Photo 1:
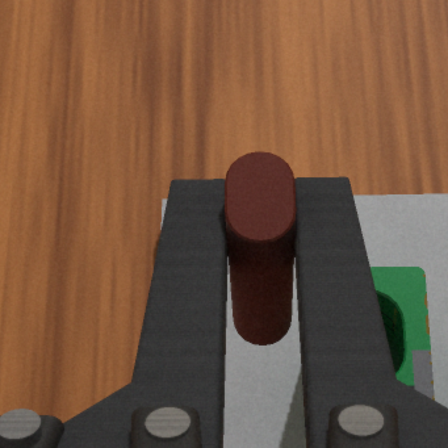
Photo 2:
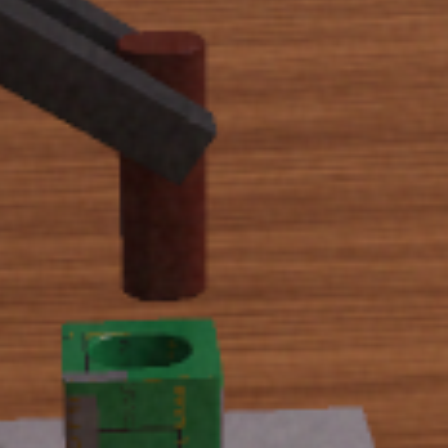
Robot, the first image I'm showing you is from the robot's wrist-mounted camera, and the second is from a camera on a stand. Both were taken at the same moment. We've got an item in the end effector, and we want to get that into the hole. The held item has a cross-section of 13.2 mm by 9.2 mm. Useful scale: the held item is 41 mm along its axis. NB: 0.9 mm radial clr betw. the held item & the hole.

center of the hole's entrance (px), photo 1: (368, 336)
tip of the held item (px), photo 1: (262, 305)
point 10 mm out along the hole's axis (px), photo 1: (369, 314)
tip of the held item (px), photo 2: (164, 287)
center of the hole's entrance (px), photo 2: (140, 349)
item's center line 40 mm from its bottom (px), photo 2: (160, 45)
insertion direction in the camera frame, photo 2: [0.02, 0.92, 0.38]
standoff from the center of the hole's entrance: 2.0 mm
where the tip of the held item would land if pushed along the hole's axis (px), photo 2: (164, 299)
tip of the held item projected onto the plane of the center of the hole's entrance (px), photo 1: (262, 310)
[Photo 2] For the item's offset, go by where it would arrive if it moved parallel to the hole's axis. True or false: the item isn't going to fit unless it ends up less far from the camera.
True
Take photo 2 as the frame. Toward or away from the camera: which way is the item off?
Away from the camera
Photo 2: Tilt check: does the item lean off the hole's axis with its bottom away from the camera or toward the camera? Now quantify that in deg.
away, 2.2 degrees
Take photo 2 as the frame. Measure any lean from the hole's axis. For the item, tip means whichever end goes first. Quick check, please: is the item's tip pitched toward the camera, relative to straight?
No
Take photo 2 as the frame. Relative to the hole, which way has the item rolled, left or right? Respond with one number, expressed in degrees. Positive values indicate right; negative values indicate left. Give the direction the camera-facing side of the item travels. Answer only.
0.8
